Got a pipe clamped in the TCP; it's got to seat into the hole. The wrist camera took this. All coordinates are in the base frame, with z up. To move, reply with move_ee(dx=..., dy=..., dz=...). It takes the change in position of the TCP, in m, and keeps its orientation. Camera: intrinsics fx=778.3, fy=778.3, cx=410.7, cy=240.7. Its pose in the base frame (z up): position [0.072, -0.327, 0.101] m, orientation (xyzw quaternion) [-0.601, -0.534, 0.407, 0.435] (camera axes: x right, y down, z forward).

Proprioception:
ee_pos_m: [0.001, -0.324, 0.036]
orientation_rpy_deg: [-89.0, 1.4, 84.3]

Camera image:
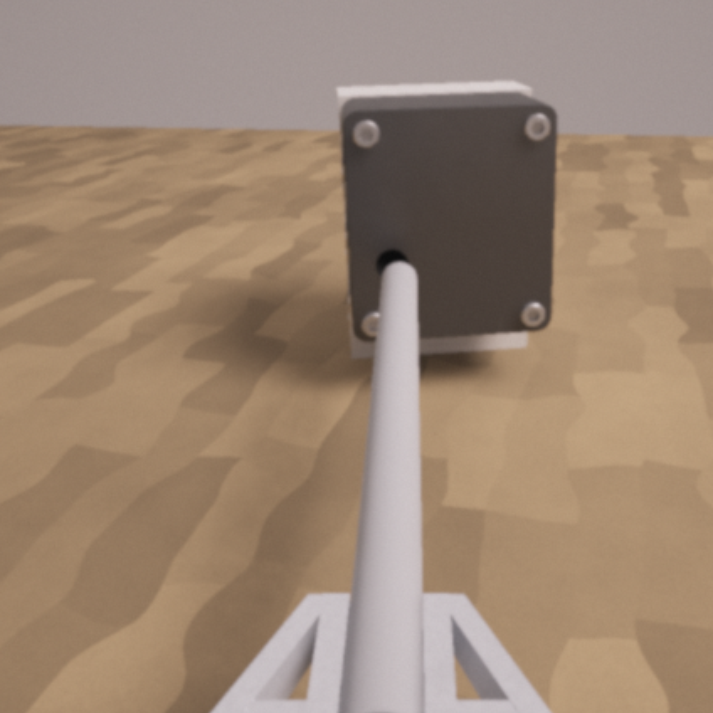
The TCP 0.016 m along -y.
move_ee(dx=0.000, dy=-0.016, dz=0.000)

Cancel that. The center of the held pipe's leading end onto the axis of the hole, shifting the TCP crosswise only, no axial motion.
move_ee(dx=0.000, dy=-0.001, dz=0.000)
